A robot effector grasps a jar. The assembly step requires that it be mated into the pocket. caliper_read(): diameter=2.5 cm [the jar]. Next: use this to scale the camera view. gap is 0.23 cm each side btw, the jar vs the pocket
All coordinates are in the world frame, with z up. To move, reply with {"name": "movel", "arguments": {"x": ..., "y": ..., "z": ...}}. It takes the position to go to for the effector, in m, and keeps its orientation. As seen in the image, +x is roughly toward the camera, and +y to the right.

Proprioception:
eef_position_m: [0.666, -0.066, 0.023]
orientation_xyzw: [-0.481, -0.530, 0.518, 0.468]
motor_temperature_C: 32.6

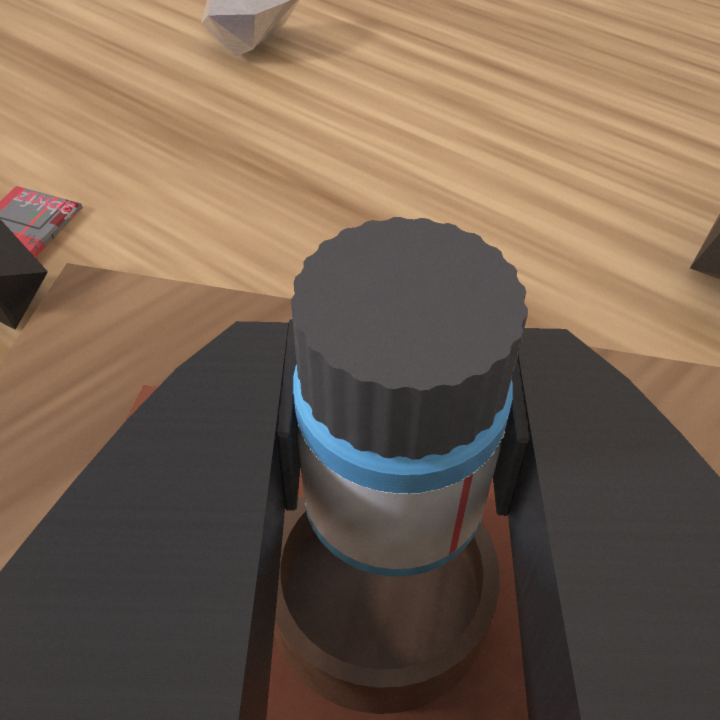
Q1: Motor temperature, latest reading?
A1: 32.6 C
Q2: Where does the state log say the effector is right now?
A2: [0.666, -0.066, 0.023]
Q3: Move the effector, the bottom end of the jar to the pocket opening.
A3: {"name": "movel", "arguments": {"x": 0.672, "y": -0.067, "z": 0.013}}
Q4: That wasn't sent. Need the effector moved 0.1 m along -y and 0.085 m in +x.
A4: {"name": "movel", "arguments": {"x": 0.751, "y": -0.166, "z": 0.023}}
